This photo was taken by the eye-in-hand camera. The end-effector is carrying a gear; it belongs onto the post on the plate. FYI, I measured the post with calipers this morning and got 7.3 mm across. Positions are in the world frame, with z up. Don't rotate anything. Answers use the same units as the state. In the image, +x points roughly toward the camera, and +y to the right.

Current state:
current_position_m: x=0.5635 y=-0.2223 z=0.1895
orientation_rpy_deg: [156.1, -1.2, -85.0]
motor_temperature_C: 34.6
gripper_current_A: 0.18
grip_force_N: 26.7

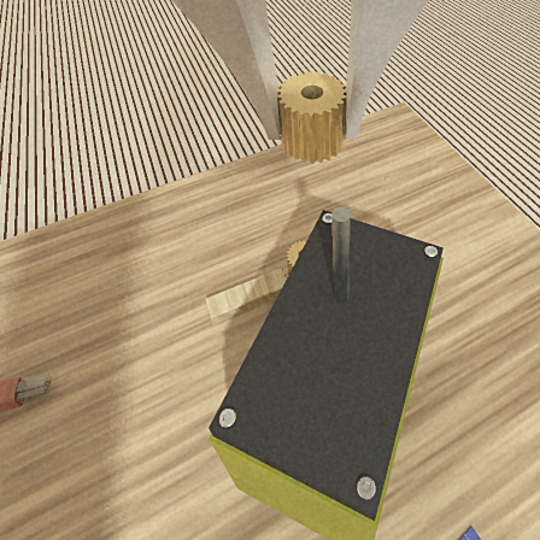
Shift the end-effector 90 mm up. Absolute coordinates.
x=0.5635 y=-0.2223 z=0.2795
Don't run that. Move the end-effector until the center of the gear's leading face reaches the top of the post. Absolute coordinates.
x=0.5730 y=-0.2114 z=0.1593
